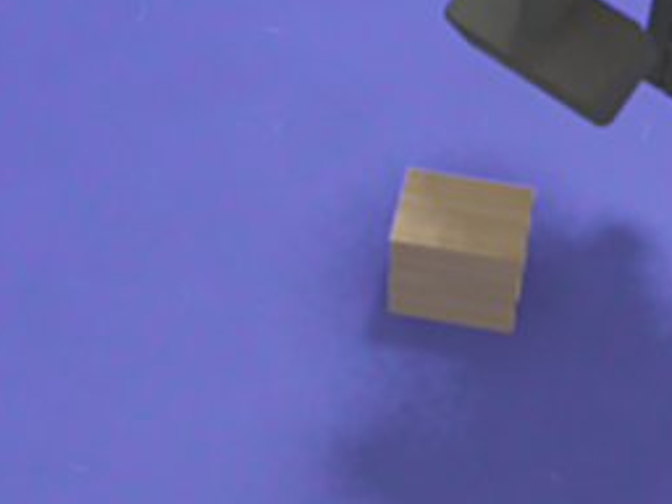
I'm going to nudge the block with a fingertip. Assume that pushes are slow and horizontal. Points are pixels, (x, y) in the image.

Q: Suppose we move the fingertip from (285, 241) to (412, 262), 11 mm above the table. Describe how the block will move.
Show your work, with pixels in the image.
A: In the image, it goes mostly right.
The center of mass is at (460, 250). Projected to the push's height, it's at (458, 268).
The push's line passes through the center of mass.
Pushing right, through the center of mass, slides it with almost no turn.
Answer: It slides along with almost no turn.
